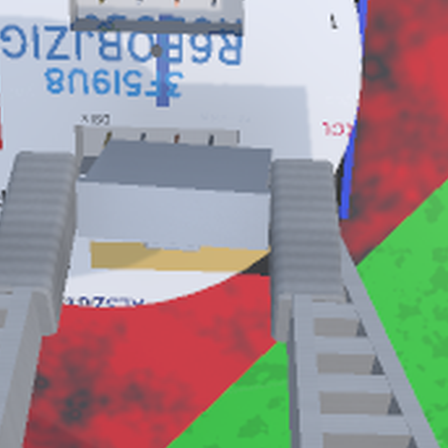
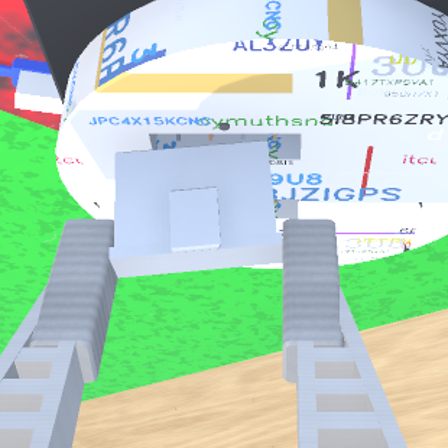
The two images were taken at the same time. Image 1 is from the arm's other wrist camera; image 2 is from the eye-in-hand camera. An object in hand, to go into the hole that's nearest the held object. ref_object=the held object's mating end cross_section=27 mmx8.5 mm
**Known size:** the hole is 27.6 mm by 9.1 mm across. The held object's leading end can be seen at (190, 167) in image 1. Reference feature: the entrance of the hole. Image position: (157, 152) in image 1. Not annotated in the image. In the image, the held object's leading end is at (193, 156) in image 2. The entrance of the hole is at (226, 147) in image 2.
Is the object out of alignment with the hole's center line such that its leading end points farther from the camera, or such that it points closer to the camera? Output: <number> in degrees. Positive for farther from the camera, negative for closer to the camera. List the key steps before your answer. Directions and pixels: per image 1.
Leading end at (190, 167)
10 mm back along its center line: (181, 190)
If it were straight, that would be at (187, 193)
The difference has a component of 1.7 px closer to the camera
At about 5.76 px/mm, that's 1.7 / 5.76 = 0.3 mm
Its rear end leans asin(0.3 / 10) = 2° that way, so its leading end points farther from the camera
=> 2
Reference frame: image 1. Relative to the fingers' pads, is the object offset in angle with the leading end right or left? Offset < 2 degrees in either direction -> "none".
Right
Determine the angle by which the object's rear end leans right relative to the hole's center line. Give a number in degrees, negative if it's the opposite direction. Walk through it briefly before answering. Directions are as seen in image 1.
Leading end at (190, 167)
10 mm back along its center line: (181, 190)
If it were straight, that would be at (187, 193)
The difference has a component of 6.5 px left
At about 6.38 px/mm, that's 6.5 / 6.38 = 1.0 mm
Its rear end leans asin(1.0 / 10) = 6° that way, so its leading end points right
=> -6
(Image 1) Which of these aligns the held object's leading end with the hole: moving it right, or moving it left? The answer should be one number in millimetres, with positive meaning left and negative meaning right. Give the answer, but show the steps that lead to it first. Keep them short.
Leading end at (190, 167), hole at (157, 152)
Gap along the axis ≈ 2.8 mm
Pushed straight in, it lands at (191, 160)
Its miss has a component of 34.9 px right
Scale that way ≈ 5.91 px/mm
Offset = 34.9 / 5.91 = 5.9 mm
=> 5.9
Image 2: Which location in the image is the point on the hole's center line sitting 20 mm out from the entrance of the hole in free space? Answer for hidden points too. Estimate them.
(222, 247)
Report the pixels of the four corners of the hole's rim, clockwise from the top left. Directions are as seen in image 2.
(148, 134), (301, 134), (300, 159), (154, 159)
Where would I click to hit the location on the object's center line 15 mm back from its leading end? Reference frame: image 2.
(197, 233)
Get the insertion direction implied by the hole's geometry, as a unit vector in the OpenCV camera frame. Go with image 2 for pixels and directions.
[0.00, -0.82, 0.57]
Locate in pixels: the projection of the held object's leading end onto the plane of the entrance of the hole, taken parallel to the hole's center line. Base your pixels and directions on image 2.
(194, 143)
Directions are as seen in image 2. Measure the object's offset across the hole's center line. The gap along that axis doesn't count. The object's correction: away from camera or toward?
Away from the camera.
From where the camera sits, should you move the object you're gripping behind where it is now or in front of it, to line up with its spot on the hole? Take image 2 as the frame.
Behind
